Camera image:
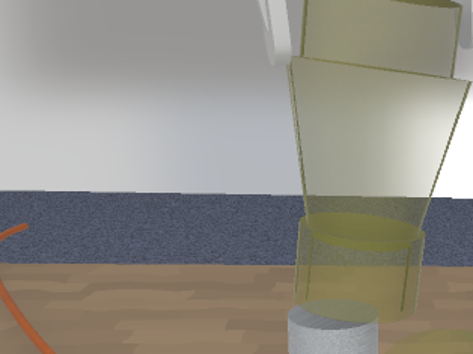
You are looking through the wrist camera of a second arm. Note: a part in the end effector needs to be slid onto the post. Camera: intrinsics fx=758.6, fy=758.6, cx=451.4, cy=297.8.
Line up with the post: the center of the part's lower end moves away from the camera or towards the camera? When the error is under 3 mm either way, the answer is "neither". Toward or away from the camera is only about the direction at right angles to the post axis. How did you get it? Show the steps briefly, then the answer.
Lower end at [355, 302], post at [333, 313]
Gap along the axis ≈ 3.7 mm
Pushed straight on, it lands at [355, 314]
Its miss has a component of 1.6 px towards the camera
Scale that way ≈ 1.22 px/mm
Offset = 1.6 / 1.22 = 1.3 mm
So: neither
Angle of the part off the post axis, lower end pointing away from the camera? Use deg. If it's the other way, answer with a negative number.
-1
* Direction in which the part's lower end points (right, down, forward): [-0.14, 0.95, 0.29]
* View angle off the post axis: 70°
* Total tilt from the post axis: 6°
